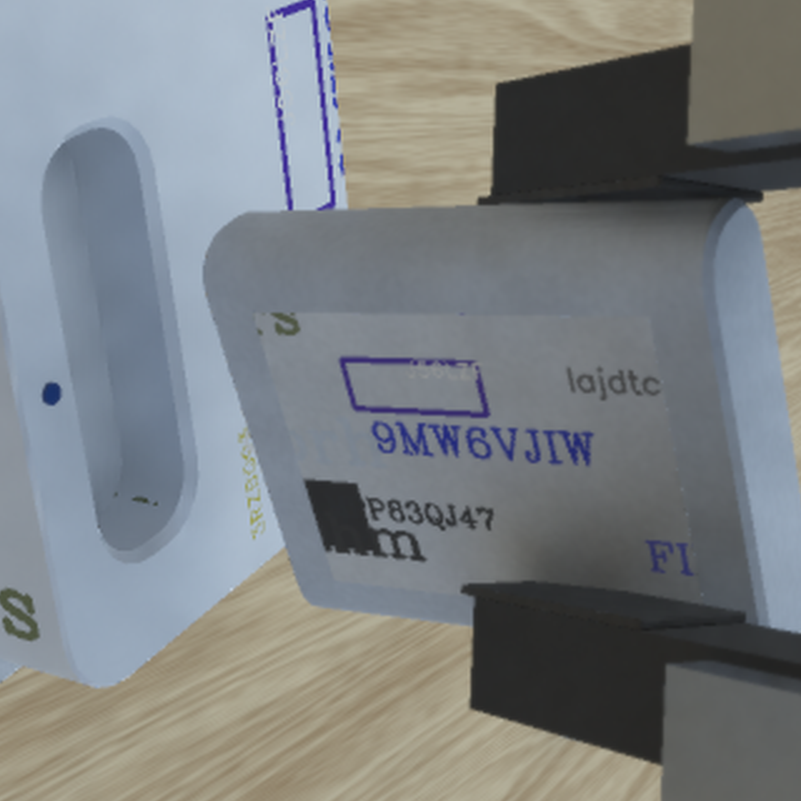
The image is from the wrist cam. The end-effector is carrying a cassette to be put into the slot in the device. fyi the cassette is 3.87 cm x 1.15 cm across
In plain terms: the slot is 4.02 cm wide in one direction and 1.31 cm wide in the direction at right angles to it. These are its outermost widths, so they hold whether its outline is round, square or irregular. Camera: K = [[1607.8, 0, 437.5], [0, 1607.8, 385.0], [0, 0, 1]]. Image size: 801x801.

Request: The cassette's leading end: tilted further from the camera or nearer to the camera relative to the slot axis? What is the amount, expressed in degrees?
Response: further, 3°
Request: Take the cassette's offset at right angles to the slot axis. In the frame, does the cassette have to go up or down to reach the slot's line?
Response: It has to go up in the frame.
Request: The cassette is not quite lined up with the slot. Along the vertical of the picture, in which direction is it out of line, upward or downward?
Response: Downward
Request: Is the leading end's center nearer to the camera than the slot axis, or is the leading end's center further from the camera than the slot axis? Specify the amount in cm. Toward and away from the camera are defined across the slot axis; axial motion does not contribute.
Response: further, 0.7 cm
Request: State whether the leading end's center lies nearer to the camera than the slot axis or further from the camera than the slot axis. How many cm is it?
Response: further, 0.7 cm
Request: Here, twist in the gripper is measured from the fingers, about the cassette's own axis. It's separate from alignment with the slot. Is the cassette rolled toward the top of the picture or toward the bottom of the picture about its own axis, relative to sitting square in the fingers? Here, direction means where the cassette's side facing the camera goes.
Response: down
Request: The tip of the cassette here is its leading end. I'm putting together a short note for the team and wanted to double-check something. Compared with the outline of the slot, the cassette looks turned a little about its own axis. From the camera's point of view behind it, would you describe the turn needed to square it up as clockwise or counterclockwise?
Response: Clockwise
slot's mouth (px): (126, 348)
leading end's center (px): (284, 416)
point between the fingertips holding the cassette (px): (519, 397)
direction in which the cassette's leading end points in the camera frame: [-0.86, -0.03, 0.52]
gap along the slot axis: 1.3 cm
